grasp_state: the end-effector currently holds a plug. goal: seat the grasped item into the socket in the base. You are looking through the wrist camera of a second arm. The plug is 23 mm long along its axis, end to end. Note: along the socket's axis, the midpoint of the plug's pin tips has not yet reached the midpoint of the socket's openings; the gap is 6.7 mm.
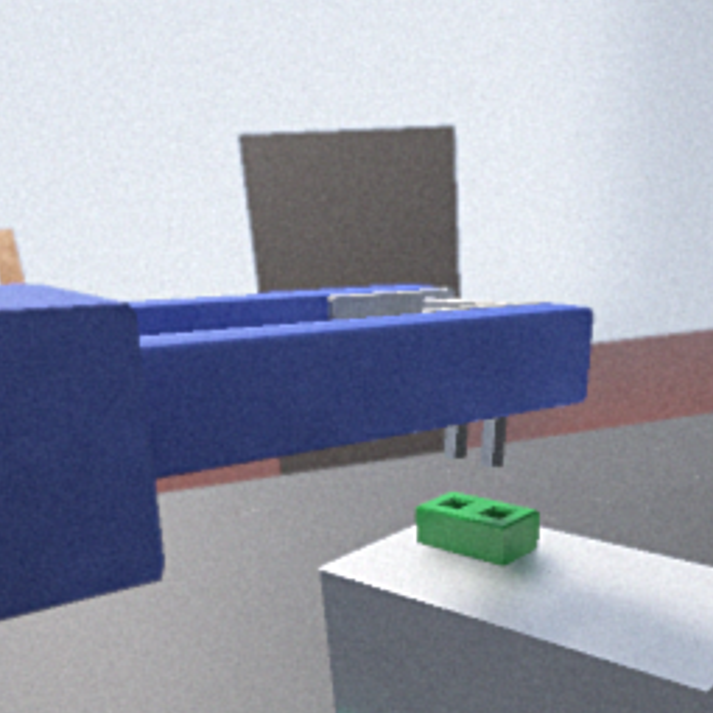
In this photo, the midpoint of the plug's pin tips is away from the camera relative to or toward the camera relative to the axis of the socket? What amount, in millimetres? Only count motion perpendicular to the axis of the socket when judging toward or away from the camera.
Away, 1.7 mm
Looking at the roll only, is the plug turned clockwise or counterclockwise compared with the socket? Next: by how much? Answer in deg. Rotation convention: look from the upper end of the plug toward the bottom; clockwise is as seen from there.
Clockwise, 8.3°
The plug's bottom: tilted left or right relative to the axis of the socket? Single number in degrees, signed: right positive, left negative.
-6.2
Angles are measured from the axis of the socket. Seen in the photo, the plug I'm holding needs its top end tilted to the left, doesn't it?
Yes
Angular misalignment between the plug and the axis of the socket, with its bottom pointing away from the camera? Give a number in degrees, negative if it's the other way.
-8.3
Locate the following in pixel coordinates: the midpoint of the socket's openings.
[476, 507]
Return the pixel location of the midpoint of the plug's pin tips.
[472, 461]
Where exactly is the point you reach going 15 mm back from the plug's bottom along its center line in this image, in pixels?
[481, 357]
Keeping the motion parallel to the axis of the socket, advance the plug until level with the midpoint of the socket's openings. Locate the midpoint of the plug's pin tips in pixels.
[474, 504]
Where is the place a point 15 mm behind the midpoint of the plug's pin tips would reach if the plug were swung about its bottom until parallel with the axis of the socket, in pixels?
[470, 359]
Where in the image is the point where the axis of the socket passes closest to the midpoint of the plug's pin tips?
[474, 464]
